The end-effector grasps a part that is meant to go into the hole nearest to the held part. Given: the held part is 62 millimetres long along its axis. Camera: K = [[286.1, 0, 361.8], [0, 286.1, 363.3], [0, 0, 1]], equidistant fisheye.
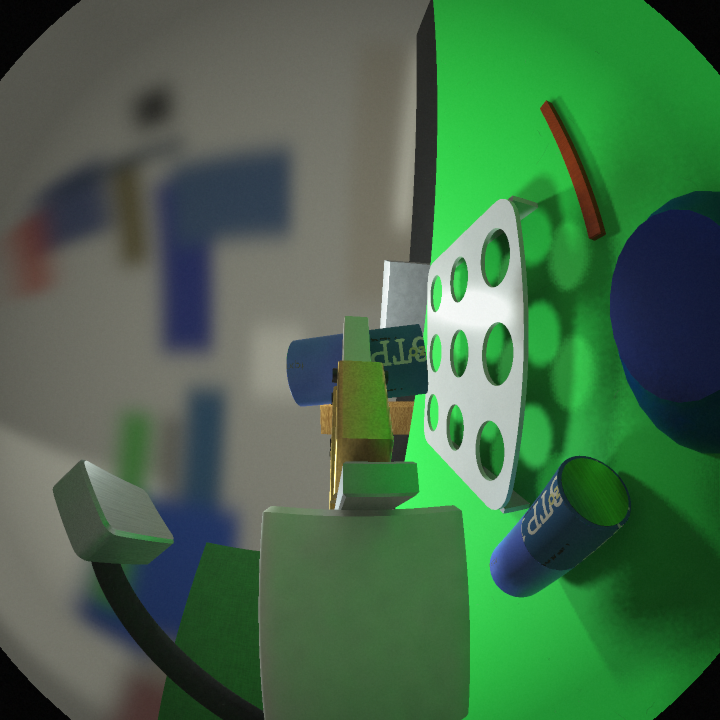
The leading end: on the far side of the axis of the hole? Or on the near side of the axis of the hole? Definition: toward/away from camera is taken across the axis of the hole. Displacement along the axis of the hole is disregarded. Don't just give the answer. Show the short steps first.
Leading end at x=423, y=358, hole at x=496, y=354
Gap along the axis ≈ 41.5 mm
Pushed straight in, it lands at x=499, y=360
Its miss has a component of 2.9 px to the near side
Scale that way ≈ 0.95 px/mm
Offset = 2.9 / 0.95 = 3.1 mm
Answer: Near side

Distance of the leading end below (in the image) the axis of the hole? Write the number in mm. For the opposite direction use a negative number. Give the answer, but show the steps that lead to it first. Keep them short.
Leading end at x=423, y=358, hole at x=496, y=354
Gap along the axis ≈ 41.5 mm
Pushed straight in, it lands at x=499, y=360
Its miss has a component of 6.8 px toward the bottom of the picture
Scale that way ≈ 1.93 px/mm
Offset = 6.8 / 1.93 = 3.5 mm
Answer: +3.5

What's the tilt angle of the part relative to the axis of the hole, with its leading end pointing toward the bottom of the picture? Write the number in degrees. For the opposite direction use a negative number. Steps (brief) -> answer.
Leading end at x=423, y=358
50 mm back along its center line: x=319, y=370
If it were straight, that would be at x=315, y=356
The difference has a component of 15.5 px toward the bottom of the picture
At about 2.12 px/mm, that's 15.5 / 2.12 = 7.3 mm
Its back end leans asin(7.3 / 50) = 8° that way, so its leading end points toward the top of the picture
Answer: -8

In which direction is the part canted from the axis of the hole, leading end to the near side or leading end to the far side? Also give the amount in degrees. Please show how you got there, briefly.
If it were straight, the part would be seen about 74° from end-on
It's seen about 84° from end-on
Its back end leans 84 - 74 = 10° to the far side, so its leading end points to the near side
Answer: 10° to the near side
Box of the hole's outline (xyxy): [482, 322, 513, 385]
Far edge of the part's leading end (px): x=419, y=357
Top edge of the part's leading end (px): x=418, y=324
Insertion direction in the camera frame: [1.00, 0.02, 0.06]
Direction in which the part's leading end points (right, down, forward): [0.99, -0.12, -0.11]
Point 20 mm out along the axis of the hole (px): x=462, y=352
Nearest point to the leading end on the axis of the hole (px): x=421, y=351
